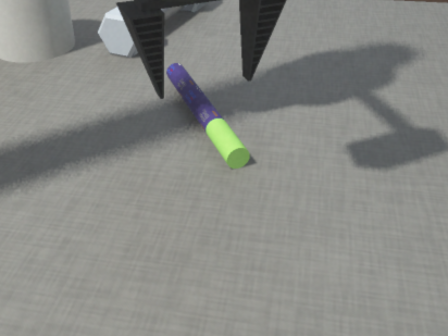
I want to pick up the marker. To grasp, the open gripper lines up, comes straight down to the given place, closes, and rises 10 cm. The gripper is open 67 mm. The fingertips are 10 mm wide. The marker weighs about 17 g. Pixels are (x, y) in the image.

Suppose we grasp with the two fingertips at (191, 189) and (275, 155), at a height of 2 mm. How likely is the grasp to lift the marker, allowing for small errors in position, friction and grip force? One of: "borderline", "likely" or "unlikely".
unlikely
